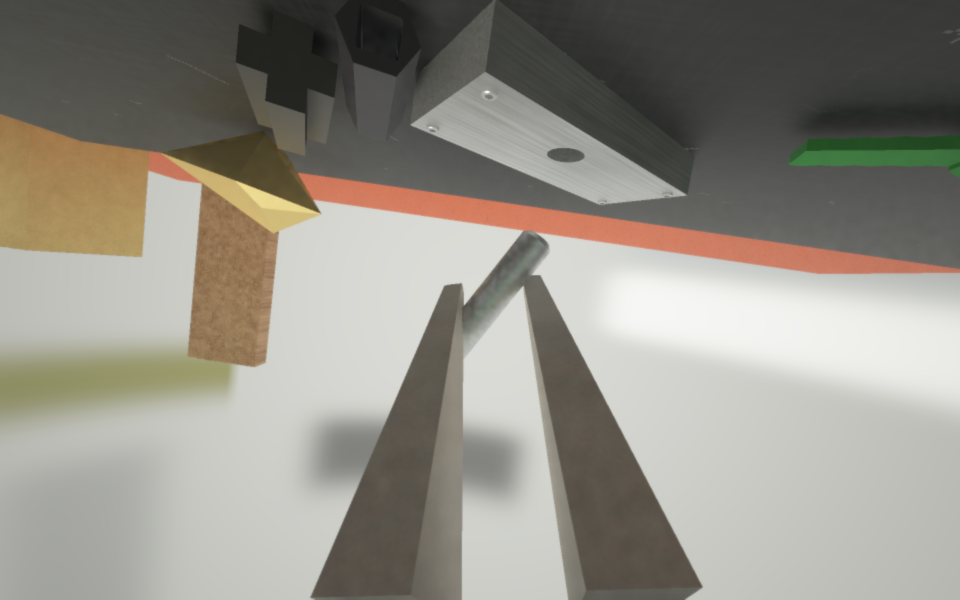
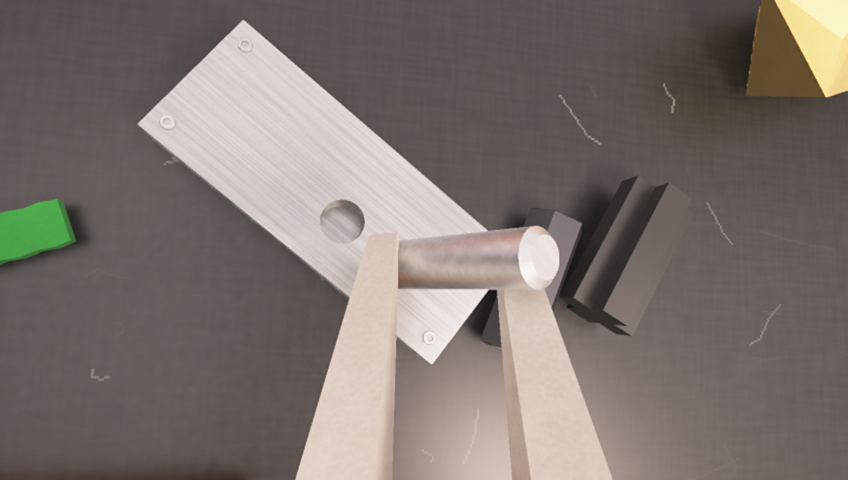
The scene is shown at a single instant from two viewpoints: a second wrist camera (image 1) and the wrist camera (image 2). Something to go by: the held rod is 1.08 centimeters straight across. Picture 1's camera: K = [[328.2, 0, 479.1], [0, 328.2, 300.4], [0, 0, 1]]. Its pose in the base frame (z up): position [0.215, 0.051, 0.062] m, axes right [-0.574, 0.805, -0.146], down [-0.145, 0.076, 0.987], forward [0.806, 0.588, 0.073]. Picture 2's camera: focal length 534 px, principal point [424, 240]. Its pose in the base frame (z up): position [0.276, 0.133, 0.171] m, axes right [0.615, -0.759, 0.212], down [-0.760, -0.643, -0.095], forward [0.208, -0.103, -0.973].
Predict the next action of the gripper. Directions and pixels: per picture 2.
Tilt the held rod's rear end 30.0 degrees left, pivoting on its tip. Move the held rod 5.8 mm left and 14.3 mm toward the top of the picture. Then guide it straight in.
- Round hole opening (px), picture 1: [565, 155]
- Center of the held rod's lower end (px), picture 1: [539, 238]
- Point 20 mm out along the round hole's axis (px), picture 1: [556, 213]
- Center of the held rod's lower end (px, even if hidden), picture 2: [375, 265]
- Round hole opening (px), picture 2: [342, 221]
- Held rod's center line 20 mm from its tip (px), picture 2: [434, 262]
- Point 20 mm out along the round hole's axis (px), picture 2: [347, 211]
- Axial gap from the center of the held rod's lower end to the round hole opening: 31.3 mm
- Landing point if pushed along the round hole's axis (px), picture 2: [362, 271]
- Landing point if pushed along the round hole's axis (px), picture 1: [555, 135]

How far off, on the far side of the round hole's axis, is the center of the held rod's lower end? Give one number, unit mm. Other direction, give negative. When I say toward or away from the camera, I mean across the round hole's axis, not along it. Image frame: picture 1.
-14.9

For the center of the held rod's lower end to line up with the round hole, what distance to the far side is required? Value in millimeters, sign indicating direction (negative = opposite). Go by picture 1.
14.9

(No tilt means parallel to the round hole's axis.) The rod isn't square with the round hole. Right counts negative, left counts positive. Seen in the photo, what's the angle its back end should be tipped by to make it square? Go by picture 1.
-29.7°
